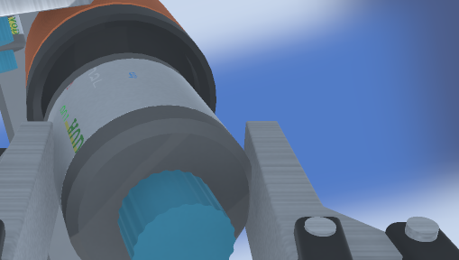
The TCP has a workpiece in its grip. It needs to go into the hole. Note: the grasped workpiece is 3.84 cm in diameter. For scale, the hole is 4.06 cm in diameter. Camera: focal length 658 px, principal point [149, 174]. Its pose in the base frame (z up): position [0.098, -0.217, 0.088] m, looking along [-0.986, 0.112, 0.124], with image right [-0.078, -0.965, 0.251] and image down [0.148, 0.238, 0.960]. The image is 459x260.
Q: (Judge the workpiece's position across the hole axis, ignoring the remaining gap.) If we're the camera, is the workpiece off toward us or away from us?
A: away from us

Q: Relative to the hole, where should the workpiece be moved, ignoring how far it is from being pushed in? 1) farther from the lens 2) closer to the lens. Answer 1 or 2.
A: 2
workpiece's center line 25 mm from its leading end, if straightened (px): [136, 172]
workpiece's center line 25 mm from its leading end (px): [146, 175]

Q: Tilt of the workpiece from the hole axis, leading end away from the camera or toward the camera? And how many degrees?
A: toward, 4 deg

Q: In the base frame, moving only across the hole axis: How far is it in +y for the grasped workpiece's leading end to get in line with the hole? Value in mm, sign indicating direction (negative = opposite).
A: -2.0
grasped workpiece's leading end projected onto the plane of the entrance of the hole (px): [117, 117]
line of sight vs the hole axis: 23 deg

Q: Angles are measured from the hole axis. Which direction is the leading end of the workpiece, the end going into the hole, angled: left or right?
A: left

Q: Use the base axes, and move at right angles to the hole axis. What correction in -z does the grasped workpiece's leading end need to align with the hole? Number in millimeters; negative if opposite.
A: 1.6
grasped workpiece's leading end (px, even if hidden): [120, 125]

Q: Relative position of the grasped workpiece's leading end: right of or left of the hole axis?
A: left

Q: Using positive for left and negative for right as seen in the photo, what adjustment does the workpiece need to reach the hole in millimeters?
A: -2.0 mm
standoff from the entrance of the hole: 5.5 mm

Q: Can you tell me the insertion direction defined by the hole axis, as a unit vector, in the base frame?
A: [-0.92, 0.16, -0.37]
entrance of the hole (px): [123, 109]

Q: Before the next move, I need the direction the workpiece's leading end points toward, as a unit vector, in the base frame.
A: [-0.88, 0.23, -0.43]

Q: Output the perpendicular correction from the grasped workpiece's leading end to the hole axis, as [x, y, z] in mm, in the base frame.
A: [0.3, -2.0, -1.6]
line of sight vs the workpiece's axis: 28 deg
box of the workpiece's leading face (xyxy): [50, 58, 187, 186]
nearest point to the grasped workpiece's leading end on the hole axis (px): [126, 117]
